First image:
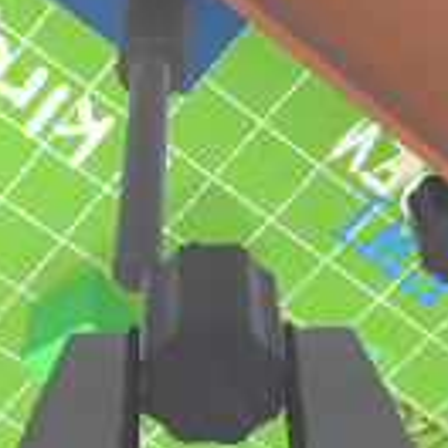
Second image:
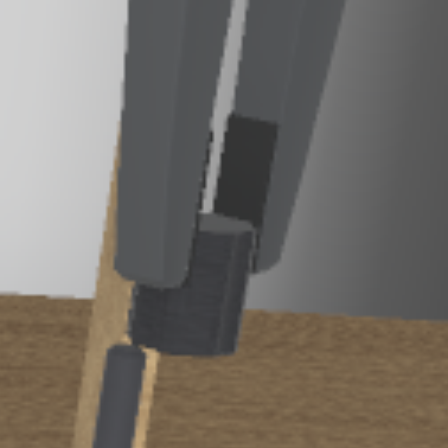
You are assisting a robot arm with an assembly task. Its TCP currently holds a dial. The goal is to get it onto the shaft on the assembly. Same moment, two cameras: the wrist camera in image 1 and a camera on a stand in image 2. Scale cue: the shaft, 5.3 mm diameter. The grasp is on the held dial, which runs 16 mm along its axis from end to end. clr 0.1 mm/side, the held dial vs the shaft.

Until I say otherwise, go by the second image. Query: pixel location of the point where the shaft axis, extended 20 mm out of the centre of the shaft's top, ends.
(150, 195)
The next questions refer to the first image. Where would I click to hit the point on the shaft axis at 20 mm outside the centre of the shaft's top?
(128, 382)
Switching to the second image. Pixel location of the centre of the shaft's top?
(127, 346)
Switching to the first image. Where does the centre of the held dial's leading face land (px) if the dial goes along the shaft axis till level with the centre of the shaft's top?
(210, 298)
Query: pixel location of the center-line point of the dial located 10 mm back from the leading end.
(211, 350)
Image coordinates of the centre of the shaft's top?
(136, 275)
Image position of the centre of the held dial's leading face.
(210, 299)
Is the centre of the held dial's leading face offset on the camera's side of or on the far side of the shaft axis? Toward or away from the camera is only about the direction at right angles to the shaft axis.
far side
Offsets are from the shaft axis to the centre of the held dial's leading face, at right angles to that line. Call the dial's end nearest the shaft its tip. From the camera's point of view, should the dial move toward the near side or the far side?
Toward the near side.
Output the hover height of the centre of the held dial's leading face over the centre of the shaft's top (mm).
0.1
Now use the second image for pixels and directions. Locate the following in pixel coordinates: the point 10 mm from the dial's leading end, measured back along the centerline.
(192, 270)
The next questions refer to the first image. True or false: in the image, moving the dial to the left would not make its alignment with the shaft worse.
True
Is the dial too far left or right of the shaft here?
right
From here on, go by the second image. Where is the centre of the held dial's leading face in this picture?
(180, 344)
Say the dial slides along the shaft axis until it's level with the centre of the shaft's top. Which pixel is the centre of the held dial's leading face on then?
(180, 345)
